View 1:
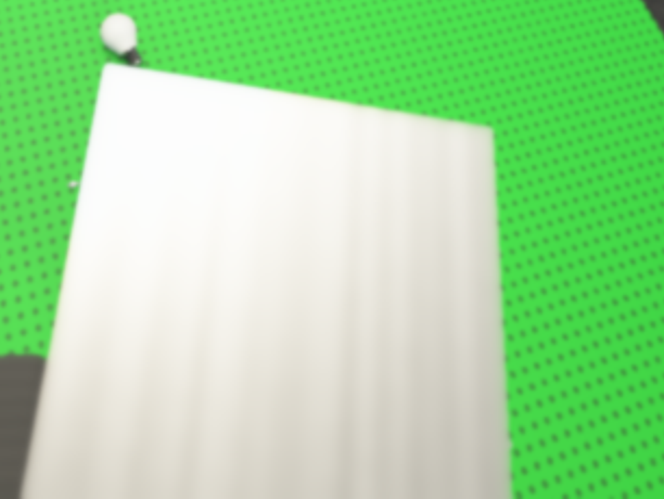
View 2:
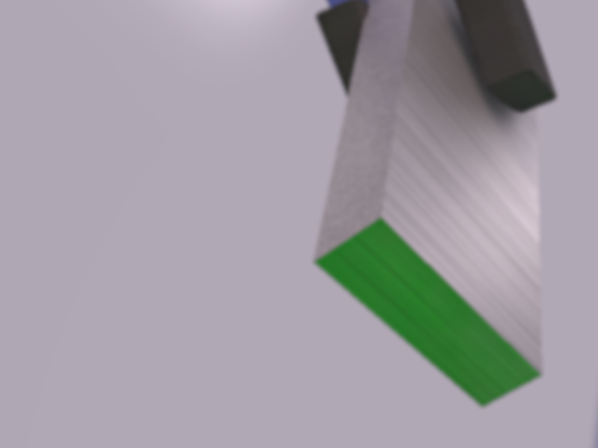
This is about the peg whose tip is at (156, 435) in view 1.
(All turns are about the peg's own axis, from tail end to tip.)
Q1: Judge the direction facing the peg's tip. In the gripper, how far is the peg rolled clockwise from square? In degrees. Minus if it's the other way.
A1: -11.5
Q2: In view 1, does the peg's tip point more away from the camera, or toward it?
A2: Away
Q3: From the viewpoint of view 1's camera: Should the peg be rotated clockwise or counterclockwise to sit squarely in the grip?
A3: Counterclockwise
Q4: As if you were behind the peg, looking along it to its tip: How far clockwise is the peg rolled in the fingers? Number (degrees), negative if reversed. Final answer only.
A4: +11.5
